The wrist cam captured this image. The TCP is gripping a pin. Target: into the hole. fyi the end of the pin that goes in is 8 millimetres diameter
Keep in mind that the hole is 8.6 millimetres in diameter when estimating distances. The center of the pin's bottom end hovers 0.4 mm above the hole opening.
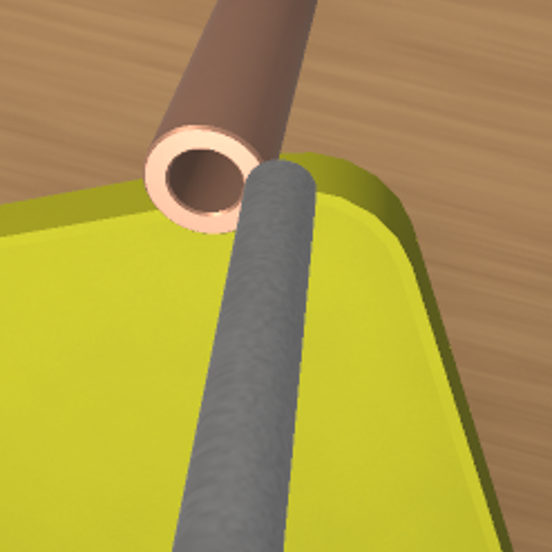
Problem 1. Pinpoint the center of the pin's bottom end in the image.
(280, 189)
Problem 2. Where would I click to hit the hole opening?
(205, 182)
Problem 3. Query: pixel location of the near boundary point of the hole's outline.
(213, 152)
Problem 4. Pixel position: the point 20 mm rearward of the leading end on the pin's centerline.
(261, 323)
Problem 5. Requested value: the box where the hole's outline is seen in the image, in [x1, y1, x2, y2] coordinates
[168, 150, 242, 214]
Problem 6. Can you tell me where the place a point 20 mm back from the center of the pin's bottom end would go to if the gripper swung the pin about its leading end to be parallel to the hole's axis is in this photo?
(250, 319)
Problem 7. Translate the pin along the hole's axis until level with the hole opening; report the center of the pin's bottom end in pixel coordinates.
(281, 187)
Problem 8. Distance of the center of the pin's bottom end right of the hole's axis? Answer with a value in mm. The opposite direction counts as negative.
+8
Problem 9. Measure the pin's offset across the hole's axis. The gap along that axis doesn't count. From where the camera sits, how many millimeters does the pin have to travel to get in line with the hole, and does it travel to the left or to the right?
8 mm, to the left
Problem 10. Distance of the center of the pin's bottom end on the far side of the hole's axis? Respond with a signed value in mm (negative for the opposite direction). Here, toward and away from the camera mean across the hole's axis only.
-2
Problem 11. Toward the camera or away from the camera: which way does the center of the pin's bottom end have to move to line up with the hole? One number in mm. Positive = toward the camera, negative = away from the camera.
-2
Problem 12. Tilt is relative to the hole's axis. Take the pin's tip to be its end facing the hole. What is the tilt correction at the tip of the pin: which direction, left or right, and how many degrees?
Right, 3°
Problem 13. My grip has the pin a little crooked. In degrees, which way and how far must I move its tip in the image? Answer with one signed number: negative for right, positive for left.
-3°
